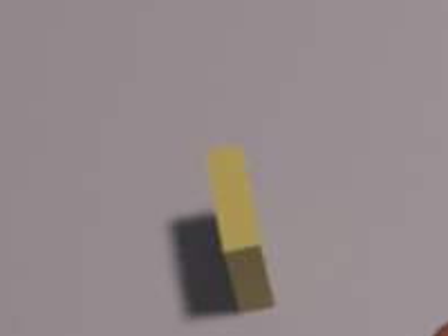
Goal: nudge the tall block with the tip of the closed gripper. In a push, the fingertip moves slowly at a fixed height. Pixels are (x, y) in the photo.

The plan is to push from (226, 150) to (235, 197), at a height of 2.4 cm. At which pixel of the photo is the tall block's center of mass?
(240, 230)

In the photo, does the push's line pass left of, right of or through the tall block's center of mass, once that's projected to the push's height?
Through it

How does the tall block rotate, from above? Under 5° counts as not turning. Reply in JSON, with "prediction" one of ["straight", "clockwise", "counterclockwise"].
{"prediction": "straight"}
